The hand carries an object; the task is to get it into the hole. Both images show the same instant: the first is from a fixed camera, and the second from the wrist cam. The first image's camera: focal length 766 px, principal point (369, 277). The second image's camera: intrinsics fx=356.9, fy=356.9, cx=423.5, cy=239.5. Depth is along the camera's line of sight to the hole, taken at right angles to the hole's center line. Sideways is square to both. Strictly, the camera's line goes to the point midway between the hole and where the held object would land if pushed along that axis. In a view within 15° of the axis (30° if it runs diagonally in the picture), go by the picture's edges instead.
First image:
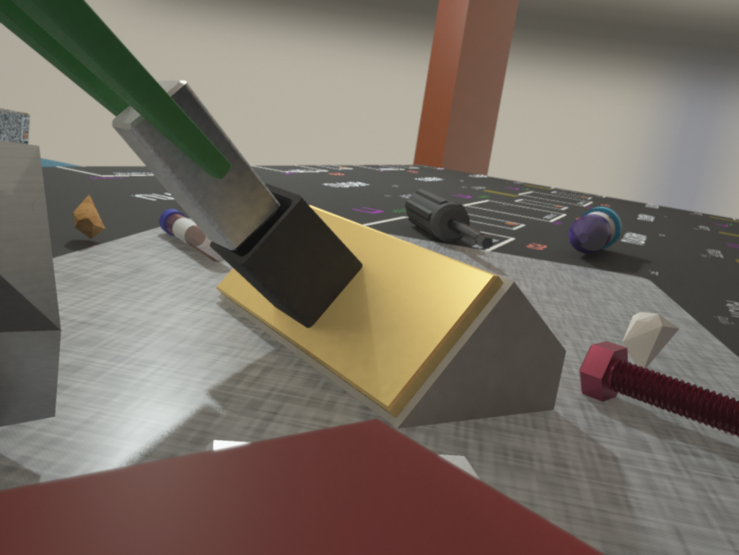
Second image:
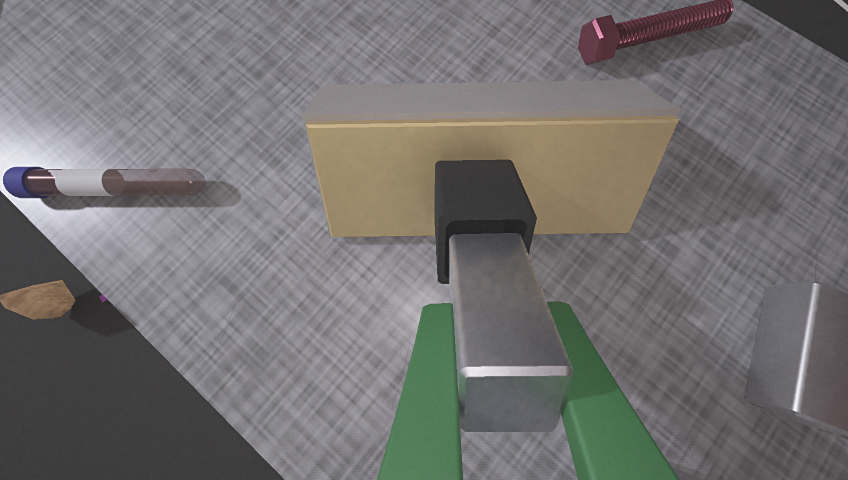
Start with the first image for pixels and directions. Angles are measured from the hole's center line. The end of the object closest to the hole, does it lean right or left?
It leans left.
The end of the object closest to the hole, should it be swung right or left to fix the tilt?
It should be swung right.
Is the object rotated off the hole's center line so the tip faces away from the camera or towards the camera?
towards
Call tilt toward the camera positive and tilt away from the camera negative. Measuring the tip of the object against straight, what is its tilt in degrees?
+2°
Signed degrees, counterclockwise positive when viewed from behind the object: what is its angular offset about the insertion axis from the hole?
+2
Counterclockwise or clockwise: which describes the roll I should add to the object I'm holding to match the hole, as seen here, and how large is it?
Clockwise, 2°.
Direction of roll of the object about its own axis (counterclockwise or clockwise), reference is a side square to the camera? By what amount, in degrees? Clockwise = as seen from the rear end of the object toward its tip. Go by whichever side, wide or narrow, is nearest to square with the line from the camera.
12° counterclockwise
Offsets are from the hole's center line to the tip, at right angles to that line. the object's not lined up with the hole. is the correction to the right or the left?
to the right
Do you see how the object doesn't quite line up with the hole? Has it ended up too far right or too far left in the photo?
It's ended up too far left.
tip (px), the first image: (245, 224)
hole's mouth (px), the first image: (253, 221)
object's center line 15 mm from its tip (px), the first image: (213, 184)
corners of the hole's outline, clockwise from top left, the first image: (262, 188), (295, 200), (243, 258), (214, 241)
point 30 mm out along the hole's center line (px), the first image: (179, 147)
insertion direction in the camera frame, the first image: [0.56, 0.61, 0.56]
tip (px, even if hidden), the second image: (483, 260)
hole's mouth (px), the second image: (483, 251)
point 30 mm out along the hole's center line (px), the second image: (503, 345)
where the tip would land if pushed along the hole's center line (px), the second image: (482, 257)
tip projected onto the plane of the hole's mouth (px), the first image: (248, 227)
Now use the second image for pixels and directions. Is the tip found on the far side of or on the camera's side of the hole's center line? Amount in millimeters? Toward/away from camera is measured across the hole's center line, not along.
2.1 mm to the far side
